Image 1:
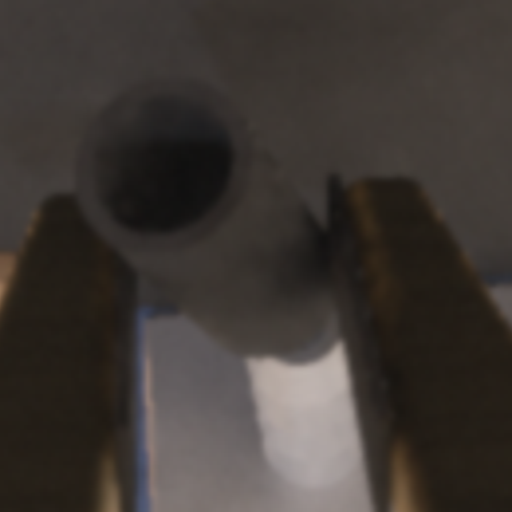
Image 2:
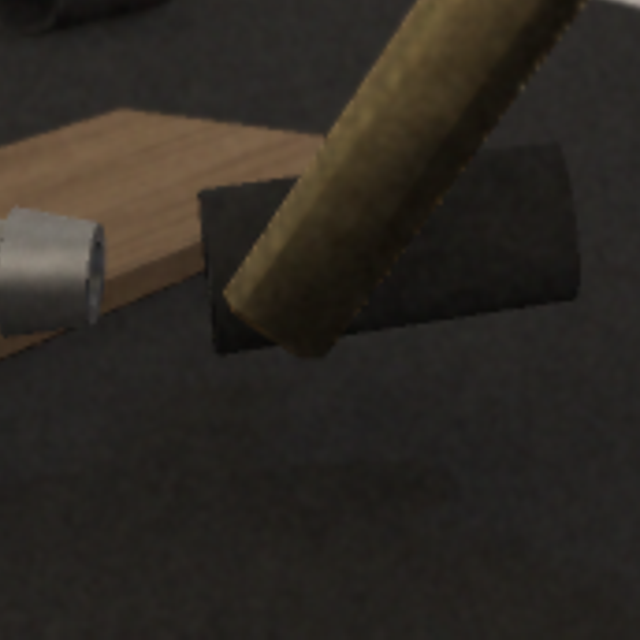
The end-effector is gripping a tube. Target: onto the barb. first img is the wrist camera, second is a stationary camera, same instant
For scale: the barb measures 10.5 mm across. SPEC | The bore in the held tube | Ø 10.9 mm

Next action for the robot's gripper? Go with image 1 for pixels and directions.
Swing the tube's rear end 12° right and 6° farther from the camera, pivoting on its leading end. Move the tube 2.3 mm right. Then guide it straight on.
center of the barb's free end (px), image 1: (298, 323)
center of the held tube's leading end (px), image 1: (265, 282)
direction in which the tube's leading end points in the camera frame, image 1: [0.30, 0.46, 0.84]
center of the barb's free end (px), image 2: (96, 273)
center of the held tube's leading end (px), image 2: (206, 272)
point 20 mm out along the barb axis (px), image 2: (343, 279)
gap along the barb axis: 8.5 mm
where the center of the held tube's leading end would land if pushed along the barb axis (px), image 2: (101, 270)
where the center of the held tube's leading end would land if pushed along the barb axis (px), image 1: (272, 322)
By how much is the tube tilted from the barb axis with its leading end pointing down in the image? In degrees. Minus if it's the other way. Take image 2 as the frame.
+10
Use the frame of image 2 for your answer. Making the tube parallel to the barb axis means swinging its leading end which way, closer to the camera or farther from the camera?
farther
